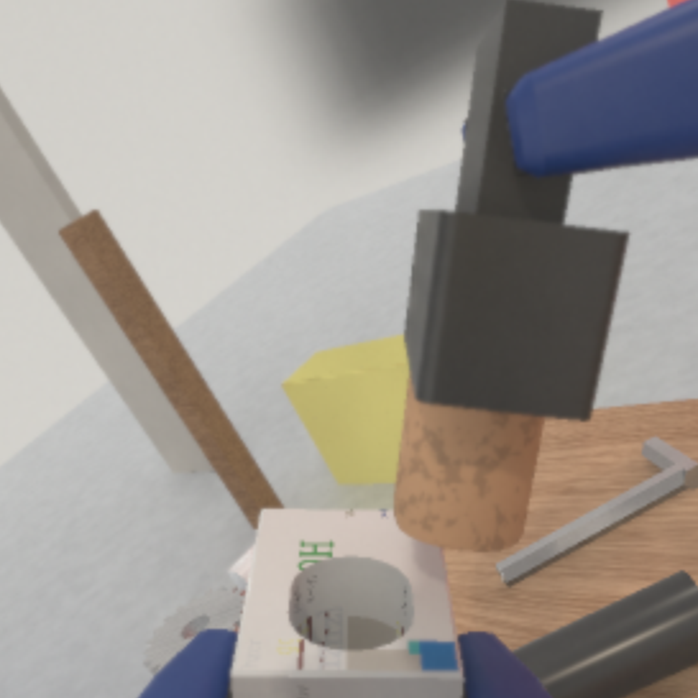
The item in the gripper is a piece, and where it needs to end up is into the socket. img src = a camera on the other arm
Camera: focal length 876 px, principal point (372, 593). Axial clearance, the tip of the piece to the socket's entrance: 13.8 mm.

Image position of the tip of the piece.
(455, 522)

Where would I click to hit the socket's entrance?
(351, 599)

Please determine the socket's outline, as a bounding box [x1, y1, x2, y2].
[288, 556, 413, 650]

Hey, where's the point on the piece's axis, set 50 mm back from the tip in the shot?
(518, 116)

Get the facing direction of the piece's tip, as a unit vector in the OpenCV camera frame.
[-0.11, 0.91, 0.40]

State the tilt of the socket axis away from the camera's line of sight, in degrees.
55.2°

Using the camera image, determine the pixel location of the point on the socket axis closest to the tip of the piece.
(352, 518)

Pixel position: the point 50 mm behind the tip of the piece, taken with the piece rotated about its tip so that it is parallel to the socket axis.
(492, 114)

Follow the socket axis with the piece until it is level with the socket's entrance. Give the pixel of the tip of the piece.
(448, 603)

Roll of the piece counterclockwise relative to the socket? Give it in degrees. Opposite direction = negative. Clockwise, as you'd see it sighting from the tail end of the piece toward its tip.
-2.1

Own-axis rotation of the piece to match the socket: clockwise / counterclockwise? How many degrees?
counterclockwise, 2.1°

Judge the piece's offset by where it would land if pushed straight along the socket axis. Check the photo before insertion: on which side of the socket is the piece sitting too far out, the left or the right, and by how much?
The right, 14.3 mm

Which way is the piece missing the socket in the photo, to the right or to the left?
It's missing it to the right.

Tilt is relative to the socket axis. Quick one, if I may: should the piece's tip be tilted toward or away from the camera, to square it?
Away

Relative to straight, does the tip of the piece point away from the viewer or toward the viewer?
toward

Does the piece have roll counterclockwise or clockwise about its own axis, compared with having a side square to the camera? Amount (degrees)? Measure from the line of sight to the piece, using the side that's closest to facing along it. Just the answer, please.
counterclockwise, 7.3°

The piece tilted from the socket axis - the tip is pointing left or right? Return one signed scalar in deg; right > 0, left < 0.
-4.2

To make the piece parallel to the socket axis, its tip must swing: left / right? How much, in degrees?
right, 4.2°
